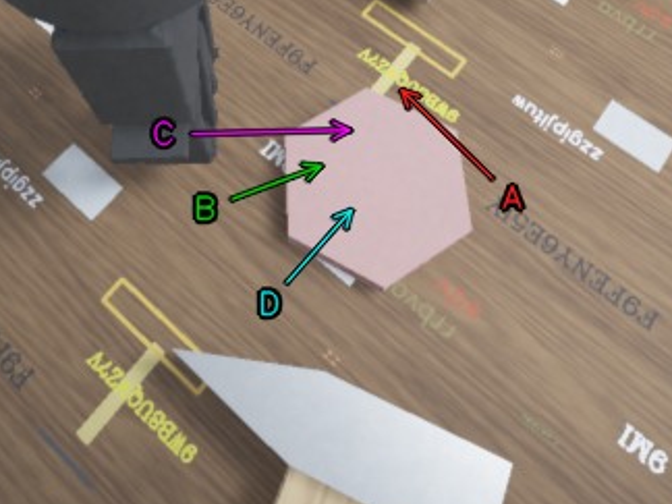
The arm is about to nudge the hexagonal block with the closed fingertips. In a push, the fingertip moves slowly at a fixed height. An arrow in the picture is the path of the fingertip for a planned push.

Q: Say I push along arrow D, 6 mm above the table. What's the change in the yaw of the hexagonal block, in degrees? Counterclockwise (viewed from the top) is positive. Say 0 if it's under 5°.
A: 0
